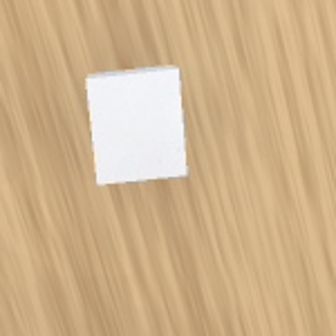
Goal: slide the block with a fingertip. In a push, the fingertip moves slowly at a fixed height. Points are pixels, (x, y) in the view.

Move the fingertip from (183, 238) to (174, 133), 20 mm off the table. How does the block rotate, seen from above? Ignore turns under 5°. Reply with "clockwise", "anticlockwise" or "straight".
anticlockwise
